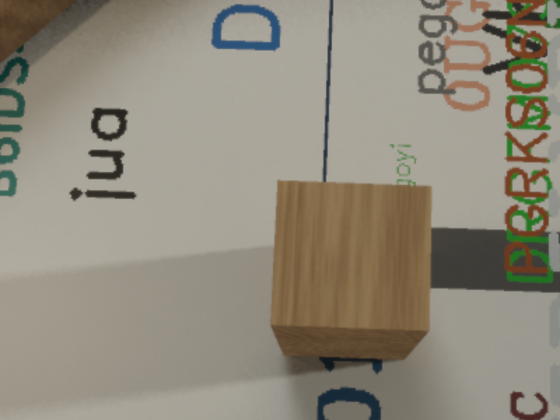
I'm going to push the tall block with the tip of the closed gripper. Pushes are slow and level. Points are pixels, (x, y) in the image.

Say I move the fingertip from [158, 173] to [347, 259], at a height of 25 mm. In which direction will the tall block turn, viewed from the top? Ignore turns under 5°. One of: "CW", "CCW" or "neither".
CW
